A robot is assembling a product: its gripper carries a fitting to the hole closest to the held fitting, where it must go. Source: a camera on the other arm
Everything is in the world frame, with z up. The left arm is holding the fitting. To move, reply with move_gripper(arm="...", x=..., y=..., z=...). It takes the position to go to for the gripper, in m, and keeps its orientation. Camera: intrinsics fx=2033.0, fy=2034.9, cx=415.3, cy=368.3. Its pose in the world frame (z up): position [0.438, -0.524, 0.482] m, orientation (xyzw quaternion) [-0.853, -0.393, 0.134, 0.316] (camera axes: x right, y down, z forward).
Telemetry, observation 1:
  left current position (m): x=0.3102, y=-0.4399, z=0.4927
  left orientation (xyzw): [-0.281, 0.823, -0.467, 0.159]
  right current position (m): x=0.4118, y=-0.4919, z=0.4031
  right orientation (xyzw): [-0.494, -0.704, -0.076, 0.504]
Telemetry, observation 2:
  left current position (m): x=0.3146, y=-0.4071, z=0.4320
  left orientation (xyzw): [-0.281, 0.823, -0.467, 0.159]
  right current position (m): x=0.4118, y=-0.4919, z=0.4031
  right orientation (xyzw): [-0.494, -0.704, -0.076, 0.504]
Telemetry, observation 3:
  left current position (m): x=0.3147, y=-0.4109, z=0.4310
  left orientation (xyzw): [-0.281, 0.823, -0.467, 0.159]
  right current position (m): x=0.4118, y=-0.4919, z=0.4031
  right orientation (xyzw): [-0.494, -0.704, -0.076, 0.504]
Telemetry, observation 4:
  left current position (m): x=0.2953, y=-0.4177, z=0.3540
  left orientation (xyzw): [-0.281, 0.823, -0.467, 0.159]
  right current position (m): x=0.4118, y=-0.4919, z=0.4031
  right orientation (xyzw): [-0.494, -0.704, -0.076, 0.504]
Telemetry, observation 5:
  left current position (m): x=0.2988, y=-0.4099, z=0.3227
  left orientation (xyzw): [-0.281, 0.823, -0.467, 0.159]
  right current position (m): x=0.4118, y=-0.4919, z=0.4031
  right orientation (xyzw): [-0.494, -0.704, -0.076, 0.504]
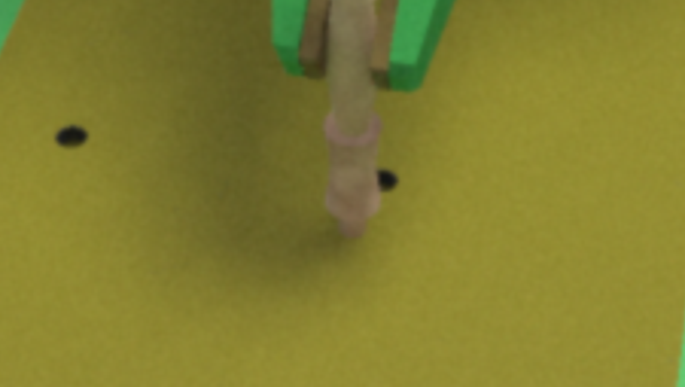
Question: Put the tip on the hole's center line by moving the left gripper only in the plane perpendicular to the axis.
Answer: move_gripper(arm="left", x=0.2943, y=-0.4012, z=0.3227)
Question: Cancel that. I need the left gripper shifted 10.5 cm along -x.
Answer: move_gripper(arm="left", x=0.1938, y=-0.4099, z=0.3227)
